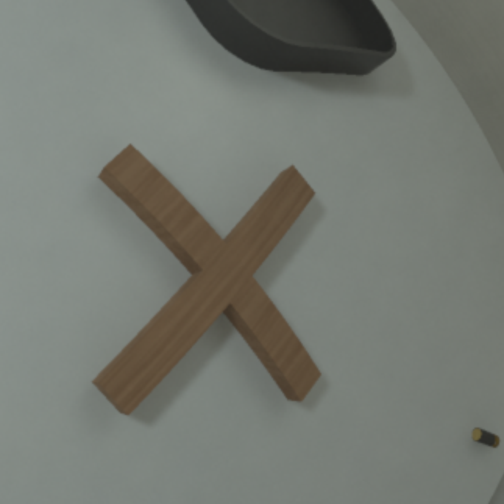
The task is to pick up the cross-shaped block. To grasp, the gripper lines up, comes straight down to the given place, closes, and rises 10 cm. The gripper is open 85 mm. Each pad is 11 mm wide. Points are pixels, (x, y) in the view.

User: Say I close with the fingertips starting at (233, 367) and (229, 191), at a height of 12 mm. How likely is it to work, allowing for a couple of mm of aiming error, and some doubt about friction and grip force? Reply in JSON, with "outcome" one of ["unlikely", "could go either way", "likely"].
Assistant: {"outcome": "could go either way"}
